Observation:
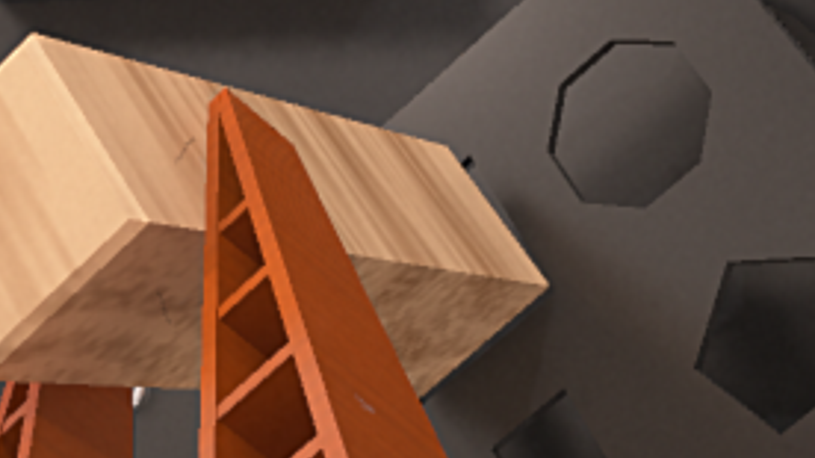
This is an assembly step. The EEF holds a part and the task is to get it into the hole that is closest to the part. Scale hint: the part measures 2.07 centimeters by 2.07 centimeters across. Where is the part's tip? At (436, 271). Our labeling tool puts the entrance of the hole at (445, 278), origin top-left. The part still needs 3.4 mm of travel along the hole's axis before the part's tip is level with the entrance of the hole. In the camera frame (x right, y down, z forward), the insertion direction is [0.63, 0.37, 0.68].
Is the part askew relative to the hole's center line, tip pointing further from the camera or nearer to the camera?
further
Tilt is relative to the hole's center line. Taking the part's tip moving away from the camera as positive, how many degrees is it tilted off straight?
10°
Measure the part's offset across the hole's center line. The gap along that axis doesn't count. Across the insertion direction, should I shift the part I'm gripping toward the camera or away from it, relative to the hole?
I should shift it away from the camera.
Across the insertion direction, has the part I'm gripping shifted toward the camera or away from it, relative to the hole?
It has shifted toward the camera.
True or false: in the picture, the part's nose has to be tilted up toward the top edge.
False
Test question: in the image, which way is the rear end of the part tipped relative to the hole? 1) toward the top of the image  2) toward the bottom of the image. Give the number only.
2
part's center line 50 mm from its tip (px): (213, 236)
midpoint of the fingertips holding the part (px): (168, 202)
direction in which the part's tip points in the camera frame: [0.54, 0.22, 0.81]
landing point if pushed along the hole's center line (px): (452, 278)
